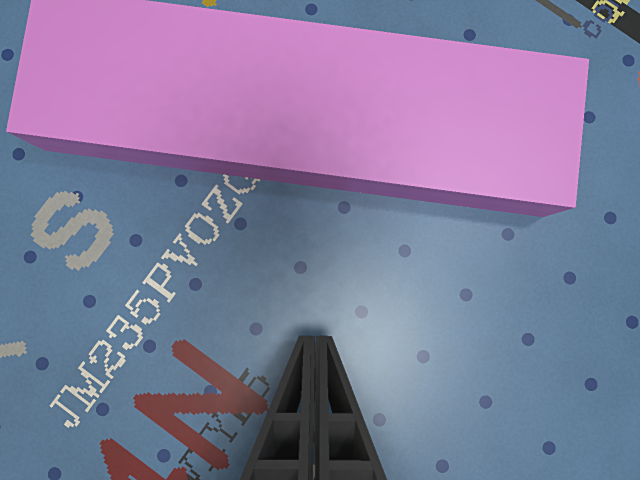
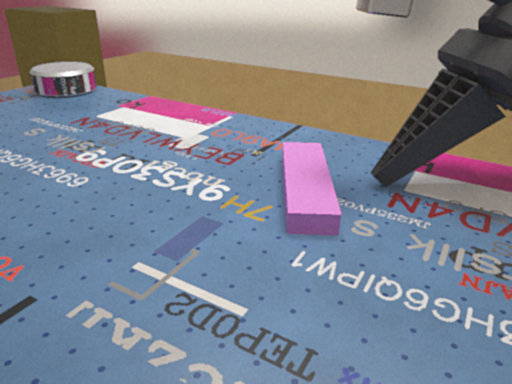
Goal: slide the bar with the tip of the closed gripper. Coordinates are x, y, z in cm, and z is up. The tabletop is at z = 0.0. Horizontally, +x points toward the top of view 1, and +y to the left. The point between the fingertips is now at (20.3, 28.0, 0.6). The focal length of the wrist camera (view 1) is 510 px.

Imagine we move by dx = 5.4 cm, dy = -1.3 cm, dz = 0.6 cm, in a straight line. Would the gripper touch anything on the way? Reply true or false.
true
